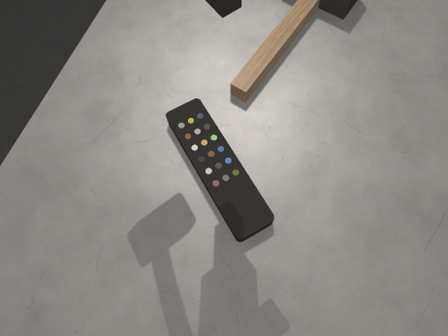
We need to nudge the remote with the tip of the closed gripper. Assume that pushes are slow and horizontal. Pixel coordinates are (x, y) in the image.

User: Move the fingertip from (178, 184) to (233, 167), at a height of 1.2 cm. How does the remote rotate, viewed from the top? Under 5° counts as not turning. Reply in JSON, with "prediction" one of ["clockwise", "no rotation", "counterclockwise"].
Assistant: {"prediction": "counterclockwise"}
